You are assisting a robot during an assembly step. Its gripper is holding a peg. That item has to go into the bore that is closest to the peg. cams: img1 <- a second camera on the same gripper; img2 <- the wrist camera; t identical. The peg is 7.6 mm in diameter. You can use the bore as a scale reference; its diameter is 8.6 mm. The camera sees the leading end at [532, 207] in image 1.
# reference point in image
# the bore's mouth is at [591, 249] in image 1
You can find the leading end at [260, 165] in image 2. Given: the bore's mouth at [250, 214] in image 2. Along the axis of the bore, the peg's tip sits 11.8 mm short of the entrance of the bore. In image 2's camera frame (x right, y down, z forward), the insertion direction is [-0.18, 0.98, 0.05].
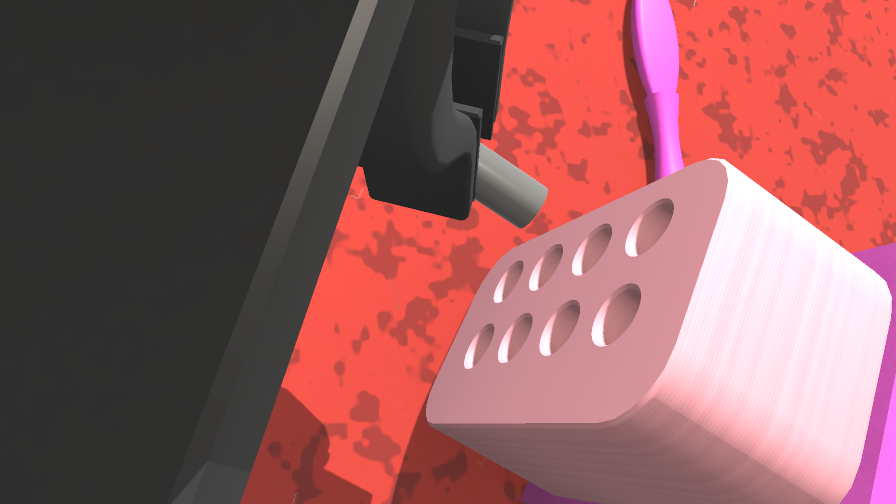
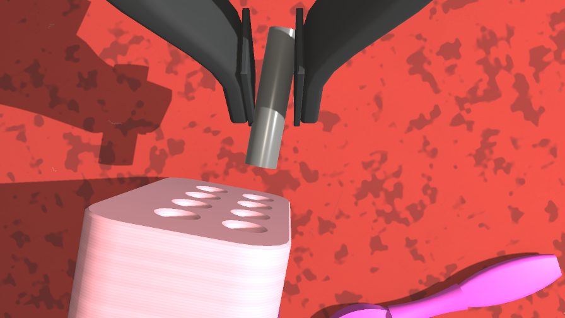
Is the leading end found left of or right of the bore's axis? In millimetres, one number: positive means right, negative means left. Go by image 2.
0.3
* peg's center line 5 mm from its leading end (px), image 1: [506, 190]
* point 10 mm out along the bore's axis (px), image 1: [541, 215]
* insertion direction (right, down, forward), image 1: [0.82, 0.52, 0.23]
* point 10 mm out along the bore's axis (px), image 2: [257, 173]
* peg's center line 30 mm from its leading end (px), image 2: [283, 39]
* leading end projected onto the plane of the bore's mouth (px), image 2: [251, 214]
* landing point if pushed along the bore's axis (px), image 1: [592, 247]
